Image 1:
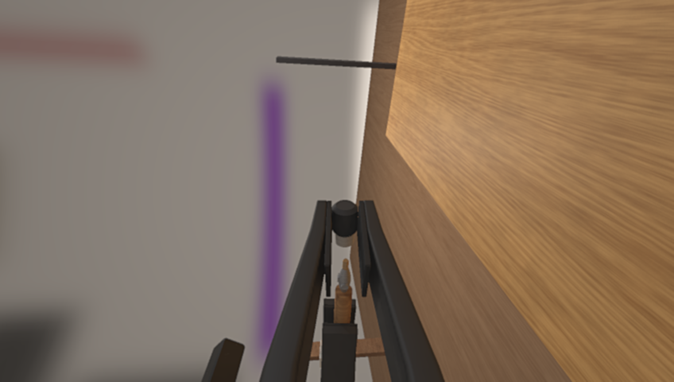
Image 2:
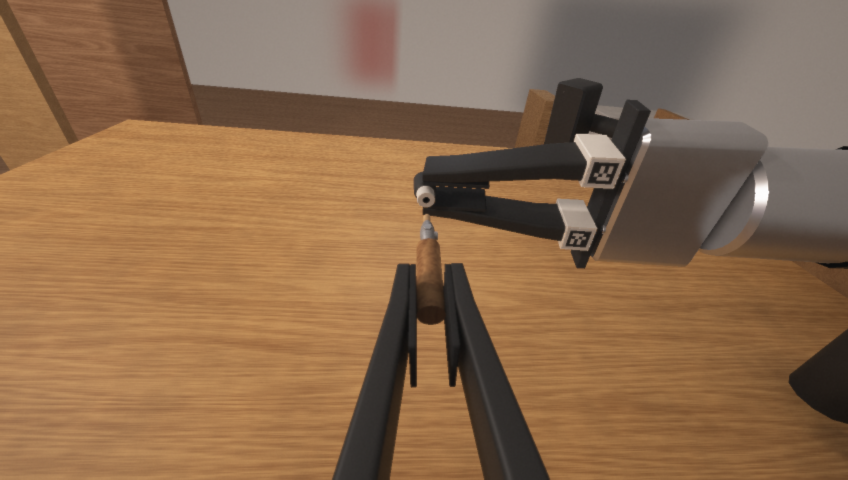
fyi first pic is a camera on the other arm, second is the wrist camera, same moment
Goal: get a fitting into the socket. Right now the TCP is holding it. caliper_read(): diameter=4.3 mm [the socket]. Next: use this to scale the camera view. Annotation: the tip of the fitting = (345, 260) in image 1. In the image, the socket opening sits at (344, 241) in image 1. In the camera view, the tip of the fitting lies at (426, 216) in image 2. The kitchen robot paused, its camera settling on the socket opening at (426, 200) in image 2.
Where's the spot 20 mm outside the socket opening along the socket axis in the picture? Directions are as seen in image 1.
(343, 267)
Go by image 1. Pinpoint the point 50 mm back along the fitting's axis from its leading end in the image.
(342, 312)
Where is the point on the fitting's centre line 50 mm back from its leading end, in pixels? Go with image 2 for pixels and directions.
(429, 282)
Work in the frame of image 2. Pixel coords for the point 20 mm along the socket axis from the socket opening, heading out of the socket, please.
(428, 220)
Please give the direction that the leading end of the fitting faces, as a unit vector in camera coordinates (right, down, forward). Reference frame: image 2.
[-0.02, -0.61, 0.79]
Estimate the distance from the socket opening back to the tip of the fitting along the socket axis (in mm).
14.6 mm
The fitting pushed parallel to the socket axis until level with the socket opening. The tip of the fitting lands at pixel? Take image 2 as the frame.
(425, 201)
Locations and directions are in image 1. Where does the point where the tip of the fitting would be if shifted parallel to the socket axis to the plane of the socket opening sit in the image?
(346, 240)
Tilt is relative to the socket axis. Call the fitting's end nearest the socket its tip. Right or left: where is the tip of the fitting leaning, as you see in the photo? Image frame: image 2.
right
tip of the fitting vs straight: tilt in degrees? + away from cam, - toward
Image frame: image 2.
+2°
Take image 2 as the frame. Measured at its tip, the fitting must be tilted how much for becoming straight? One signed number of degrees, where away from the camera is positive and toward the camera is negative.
-2°
